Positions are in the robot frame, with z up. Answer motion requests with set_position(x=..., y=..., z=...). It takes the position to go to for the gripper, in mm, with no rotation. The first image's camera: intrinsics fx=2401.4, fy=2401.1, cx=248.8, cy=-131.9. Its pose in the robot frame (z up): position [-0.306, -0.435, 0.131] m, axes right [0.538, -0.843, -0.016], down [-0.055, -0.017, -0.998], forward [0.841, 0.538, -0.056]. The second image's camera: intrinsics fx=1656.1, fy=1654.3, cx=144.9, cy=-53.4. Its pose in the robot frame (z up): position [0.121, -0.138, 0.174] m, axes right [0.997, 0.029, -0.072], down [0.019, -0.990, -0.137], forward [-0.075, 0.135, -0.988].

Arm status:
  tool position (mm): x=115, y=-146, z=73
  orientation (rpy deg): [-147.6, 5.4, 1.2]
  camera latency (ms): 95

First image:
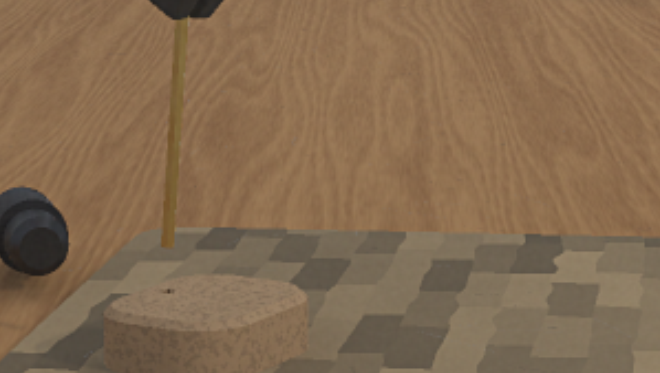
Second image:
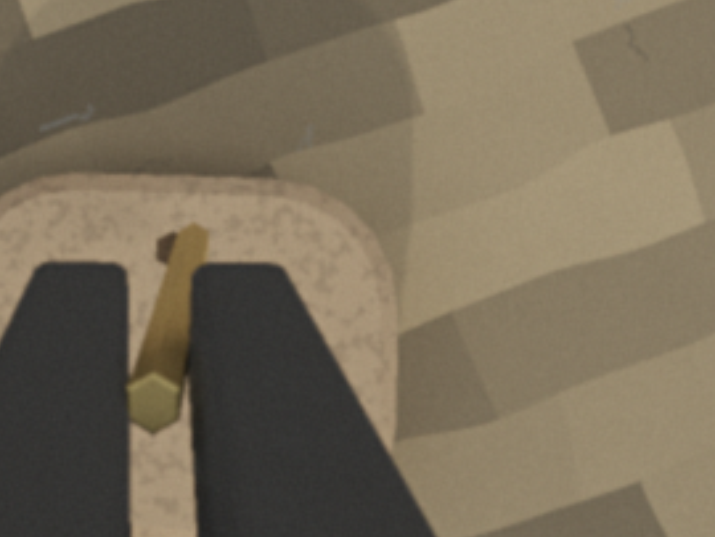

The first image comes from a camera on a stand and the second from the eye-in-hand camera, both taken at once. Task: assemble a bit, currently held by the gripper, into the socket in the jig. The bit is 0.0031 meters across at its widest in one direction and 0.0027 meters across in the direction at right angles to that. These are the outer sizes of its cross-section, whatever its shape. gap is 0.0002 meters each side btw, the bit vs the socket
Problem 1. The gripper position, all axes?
x=115, y=-146, z=73
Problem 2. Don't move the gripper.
set_position(x=115, y=-146, z=73)
